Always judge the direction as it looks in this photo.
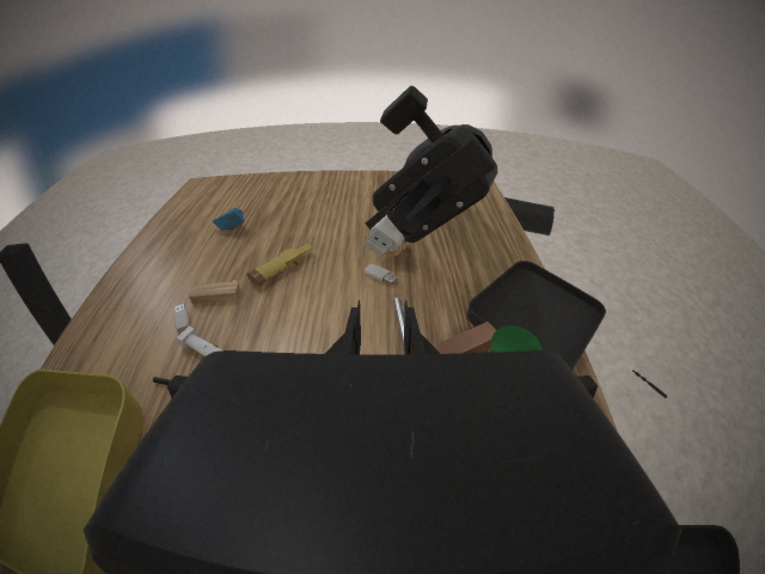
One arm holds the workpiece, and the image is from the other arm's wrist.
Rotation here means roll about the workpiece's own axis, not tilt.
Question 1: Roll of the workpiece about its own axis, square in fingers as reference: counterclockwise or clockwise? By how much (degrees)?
Counterclockwise, 18 degrees
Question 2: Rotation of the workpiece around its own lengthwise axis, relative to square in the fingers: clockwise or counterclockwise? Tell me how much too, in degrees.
Counterclockwise, 18 degrees
